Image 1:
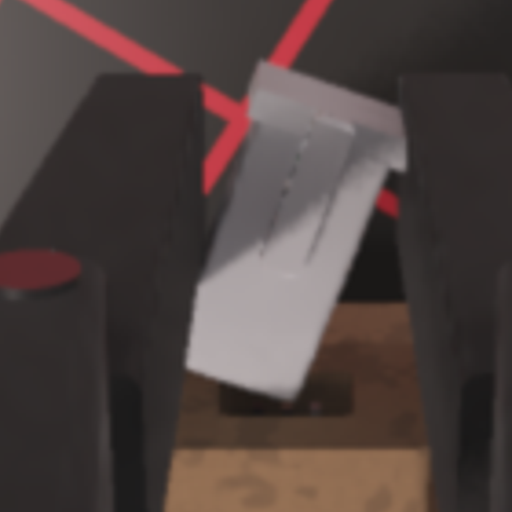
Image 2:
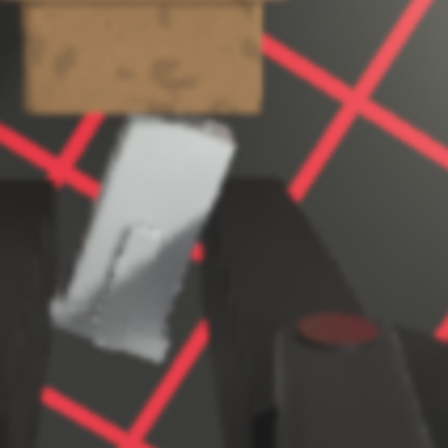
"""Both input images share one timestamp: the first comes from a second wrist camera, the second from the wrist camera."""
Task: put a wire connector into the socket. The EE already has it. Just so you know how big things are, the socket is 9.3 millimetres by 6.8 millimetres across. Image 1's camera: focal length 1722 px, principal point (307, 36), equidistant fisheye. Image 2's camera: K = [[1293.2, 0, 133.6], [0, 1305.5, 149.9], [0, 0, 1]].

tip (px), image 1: (232, 364)
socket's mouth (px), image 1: (286, 393)
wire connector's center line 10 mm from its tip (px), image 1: (282, 235)
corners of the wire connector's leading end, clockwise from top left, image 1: (173, 324), (294, 365), (295, 405), (167, 363)
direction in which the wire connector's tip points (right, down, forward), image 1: [-0.35, 0.91, 0.22]
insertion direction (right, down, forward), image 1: [0.00, 0.97, 0.26]
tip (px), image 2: (184, 118)
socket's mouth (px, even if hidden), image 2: (141, 95)
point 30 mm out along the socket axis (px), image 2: (141, 430)
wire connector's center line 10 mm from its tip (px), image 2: (143, 225)
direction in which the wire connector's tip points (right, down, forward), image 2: [0.35, -0.91, -0.22]
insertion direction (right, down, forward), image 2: [0.00, -0.98, -0.22]
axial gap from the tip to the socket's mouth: 2.0 mm
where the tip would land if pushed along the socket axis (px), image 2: (184, 94)
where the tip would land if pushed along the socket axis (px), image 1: (233, 390)
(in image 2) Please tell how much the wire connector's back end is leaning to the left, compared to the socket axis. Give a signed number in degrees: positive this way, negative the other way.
+20
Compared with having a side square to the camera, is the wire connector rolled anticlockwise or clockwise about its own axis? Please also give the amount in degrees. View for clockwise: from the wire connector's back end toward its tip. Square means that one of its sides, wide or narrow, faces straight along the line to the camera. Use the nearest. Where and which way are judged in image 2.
6° clockwise
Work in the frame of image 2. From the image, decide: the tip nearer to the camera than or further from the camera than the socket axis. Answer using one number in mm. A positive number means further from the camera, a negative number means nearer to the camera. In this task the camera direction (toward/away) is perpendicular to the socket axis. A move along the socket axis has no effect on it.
+0.5
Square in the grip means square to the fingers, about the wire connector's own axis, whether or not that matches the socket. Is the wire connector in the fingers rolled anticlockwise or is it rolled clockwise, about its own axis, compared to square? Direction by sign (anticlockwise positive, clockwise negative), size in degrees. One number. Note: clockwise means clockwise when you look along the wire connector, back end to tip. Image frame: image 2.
0
